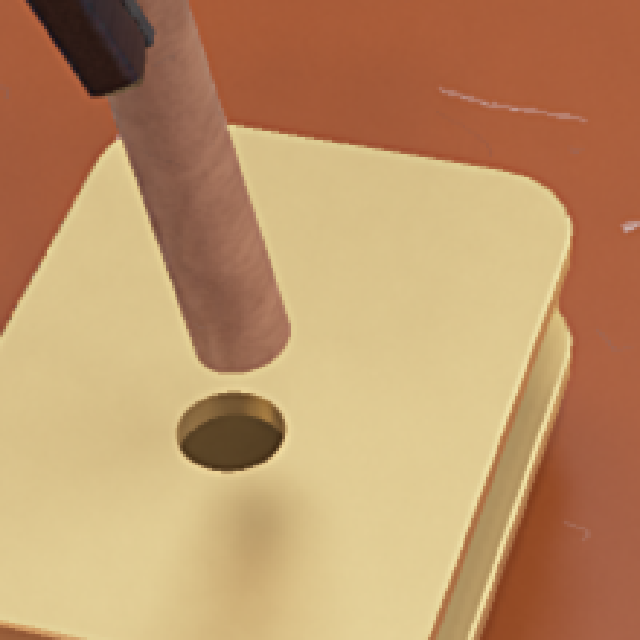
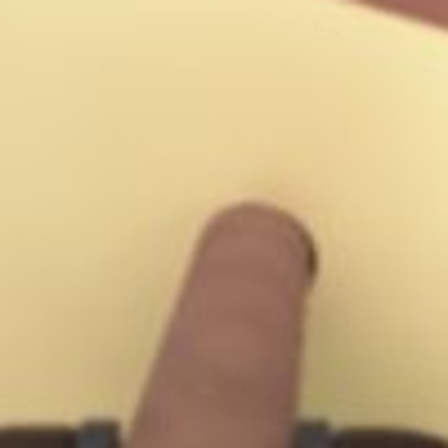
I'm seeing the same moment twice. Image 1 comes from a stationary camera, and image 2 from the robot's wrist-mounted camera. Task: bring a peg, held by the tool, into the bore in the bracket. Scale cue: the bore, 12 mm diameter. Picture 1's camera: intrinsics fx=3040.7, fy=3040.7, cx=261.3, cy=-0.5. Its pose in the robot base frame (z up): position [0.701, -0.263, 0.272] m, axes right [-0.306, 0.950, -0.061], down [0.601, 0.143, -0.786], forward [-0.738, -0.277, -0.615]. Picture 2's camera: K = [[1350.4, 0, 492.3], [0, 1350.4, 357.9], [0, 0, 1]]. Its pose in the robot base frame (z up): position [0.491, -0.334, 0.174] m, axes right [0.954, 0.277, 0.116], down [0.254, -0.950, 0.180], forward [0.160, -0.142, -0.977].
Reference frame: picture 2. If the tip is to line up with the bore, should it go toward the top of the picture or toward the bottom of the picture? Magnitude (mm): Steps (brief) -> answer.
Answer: Tip at (253, 256), bore at (260, 263)
Gap along the axis ≈ 14.1 mm
Pushed straight in, it lands at (260, 242)
Its miss has a component of 21.1 px toward the top of the picture
Scale that way ≈ 9.65 px/mm
Offset = 21.1 / 9.65 = 2.2 mm
Answer: 2.2 mm down
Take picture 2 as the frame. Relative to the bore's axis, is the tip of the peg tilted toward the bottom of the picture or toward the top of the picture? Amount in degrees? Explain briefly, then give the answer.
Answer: Tip at (253, 256)
30 mm back along its center line: (228, 371)
If it were straight, that would be at (228, 301)
The difference has a component of 70.6 px toward the bottom of the picture
At about 13.73 px/mm, that's 70.6 / 13.73 = 5.1 mm
Its rear end leans asin(5.1 / 30) = 10° that way, so its tip points toward the top of the picture
Answer: 10° up
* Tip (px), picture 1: (242, 338)
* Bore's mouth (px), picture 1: (231, 431)
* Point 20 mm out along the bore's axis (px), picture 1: (218, 297)
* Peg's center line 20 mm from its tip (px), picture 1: (196, 198)
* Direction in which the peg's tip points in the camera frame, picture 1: [0.23, 0.77, 0.59]
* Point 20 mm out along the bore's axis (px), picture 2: (248, 288)
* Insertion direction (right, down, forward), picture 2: [-0.12, -0.18, 0.98]
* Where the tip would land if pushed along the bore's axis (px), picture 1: (251, 431)
